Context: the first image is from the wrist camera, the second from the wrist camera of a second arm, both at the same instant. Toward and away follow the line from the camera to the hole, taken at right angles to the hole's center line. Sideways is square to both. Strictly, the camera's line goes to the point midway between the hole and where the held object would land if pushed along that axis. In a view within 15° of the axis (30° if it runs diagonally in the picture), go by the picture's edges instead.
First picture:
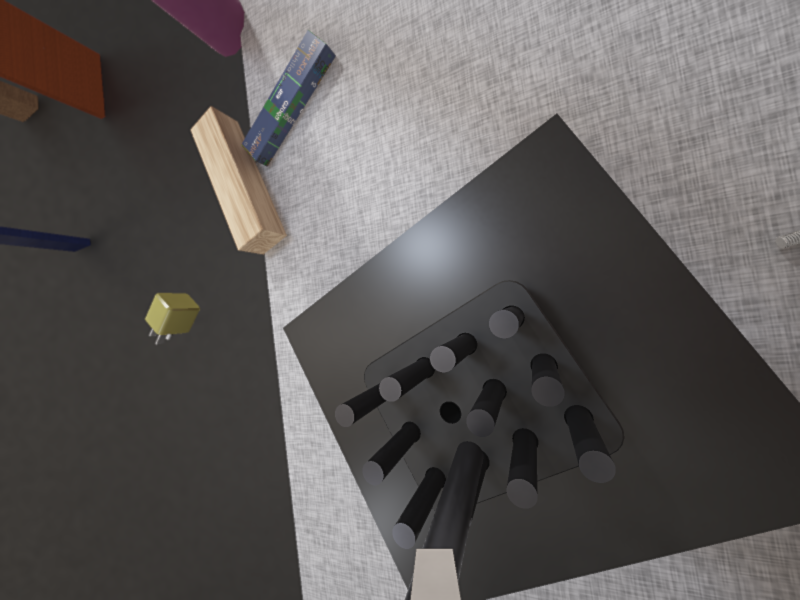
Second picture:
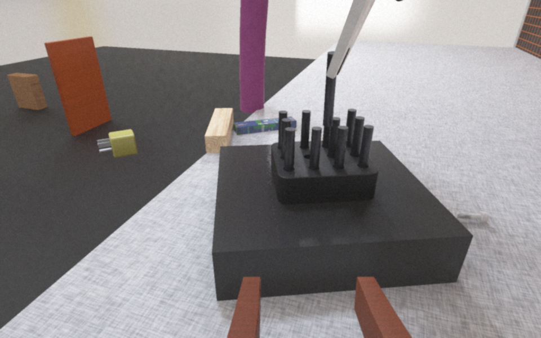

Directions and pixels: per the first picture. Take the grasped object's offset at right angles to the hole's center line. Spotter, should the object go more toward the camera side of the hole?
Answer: No
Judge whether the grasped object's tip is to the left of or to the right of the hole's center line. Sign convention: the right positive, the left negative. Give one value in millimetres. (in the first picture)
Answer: 12.9
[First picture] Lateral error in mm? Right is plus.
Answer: 12.9 mm
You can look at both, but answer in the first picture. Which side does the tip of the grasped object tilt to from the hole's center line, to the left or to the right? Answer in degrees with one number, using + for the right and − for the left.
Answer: -5
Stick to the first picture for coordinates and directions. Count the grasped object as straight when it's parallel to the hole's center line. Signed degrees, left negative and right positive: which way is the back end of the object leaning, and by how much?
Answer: +5°
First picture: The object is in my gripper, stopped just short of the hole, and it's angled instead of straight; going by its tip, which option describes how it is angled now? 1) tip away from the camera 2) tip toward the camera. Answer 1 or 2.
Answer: 2
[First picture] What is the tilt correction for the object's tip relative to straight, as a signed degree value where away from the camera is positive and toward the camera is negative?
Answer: +6°
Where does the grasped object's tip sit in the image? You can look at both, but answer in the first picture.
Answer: (469, 453)
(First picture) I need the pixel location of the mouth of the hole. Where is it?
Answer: (450, 412)
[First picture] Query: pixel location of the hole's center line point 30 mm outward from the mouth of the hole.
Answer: (428, 441)
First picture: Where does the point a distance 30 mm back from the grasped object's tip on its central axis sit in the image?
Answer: (448, 532)
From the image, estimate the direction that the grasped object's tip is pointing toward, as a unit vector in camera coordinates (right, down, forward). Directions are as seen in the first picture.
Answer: [0.37, -0.14, 0.92]
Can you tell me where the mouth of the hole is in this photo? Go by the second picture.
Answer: (308, 156)
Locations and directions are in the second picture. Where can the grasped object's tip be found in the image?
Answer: (327, 124)
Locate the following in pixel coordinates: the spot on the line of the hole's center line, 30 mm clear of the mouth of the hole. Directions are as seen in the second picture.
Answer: (310, 126)
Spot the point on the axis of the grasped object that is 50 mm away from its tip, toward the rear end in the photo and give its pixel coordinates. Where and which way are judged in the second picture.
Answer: (331, 67)
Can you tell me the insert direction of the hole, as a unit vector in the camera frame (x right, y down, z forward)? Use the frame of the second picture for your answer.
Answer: [0.00, 0.88, 0.47]
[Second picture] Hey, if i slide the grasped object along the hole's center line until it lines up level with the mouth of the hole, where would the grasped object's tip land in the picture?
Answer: (324, 159)
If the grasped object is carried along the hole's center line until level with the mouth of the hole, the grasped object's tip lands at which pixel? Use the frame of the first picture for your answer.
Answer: (485, 416)
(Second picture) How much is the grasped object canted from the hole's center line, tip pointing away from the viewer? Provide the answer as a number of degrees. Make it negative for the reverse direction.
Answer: 8
